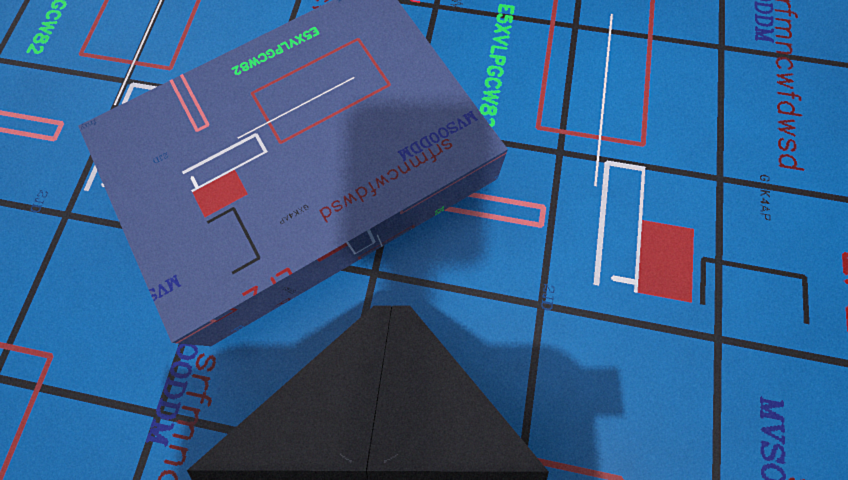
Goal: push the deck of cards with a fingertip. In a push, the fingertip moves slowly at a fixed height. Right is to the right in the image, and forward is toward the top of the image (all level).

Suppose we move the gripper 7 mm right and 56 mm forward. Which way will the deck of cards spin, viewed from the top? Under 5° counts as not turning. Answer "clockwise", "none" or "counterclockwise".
counterclockwise

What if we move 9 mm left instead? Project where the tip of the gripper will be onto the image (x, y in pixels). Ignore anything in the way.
(357, 318)
